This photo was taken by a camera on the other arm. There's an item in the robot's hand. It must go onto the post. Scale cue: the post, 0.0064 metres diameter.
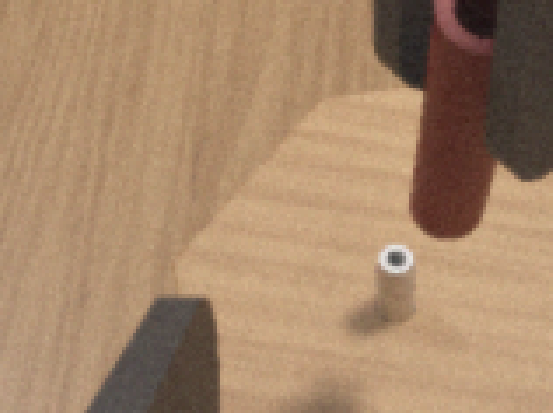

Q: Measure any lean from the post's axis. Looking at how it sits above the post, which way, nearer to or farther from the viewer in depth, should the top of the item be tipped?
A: Away from the viewer

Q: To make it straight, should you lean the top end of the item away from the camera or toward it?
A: away

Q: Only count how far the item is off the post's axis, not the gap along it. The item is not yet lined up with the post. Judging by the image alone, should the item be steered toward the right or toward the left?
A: Toward the left

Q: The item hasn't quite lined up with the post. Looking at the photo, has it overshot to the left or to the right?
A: It has overshot to the right.

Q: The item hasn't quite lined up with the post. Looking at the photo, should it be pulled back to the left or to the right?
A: It should be pulled back to the left.

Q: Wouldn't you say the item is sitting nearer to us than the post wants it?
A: Yes

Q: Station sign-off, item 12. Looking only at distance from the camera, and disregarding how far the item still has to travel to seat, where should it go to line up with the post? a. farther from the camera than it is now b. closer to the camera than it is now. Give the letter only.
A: a

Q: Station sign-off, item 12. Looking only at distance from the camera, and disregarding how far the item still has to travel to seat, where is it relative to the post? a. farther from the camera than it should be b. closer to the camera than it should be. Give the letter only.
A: b

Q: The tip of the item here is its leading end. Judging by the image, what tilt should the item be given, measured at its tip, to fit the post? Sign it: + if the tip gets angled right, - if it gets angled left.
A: 3°

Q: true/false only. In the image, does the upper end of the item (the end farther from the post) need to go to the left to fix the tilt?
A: true

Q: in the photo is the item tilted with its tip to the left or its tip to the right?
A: left
